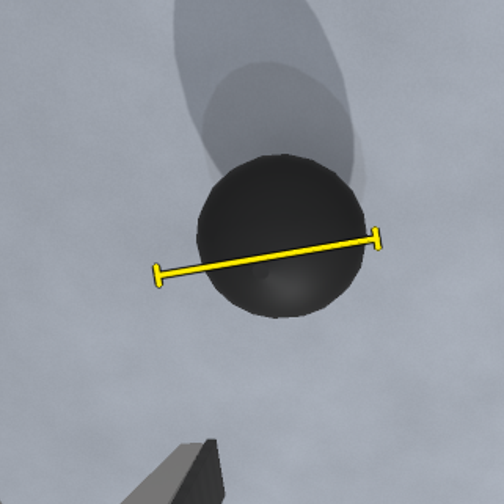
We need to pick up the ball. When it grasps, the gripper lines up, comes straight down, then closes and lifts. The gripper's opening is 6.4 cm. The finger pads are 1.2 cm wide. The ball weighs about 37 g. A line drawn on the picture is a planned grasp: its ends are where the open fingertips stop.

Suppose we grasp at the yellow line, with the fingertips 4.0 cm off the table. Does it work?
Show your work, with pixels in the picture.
Open fingertips: [157, 275] and [376, 238]
Way in: clear.
The fingers overlap it by 0.9 cm from their tips.
They meet a corner or a slope.
That's too steep for friction to hold.
Answer: No
